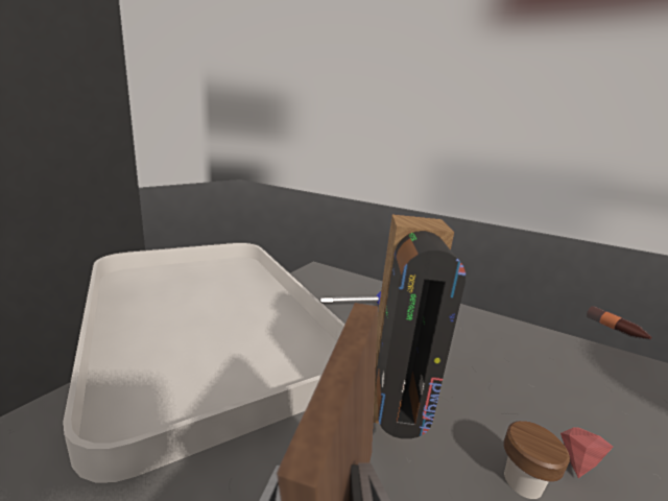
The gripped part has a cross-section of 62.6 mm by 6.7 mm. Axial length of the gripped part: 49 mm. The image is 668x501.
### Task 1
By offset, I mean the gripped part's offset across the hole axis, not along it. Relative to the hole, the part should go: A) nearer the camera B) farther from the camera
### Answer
B

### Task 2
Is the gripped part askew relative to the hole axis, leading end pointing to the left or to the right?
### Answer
right

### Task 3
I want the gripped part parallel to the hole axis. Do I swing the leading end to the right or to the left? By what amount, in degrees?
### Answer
14° left

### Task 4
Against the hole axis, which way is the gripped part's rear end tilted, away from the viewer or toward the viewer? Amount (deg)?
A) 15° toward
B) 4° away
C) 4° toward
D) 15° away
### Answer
B

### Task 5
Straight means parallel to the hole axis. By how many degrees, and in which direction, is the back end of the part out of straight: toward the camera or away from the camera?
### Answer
4°, away from the camera

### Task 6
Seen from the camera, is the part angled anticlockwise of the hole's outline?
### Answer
Yes

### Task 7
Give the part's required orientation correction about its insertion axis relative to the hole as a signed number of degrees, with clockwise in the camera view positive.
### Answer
5°
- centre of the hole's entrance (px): (419, 357)
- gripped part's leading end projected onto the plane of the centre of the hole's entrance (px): (364, 350)
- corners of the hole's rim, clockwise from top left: (424, 279), (445, 281), (414, 424), (397, 422)
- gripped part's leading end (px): (364, 385)
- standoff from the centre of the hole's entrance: 18.9 mm
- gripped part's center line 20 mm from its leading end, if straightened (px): (364, 439)
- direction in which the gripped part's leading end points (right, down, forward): [0.30, -0.40, 0.86]
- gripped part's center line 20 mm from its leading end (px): (347, 442)
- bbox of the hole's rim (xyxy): [397, 279, 445, 424]
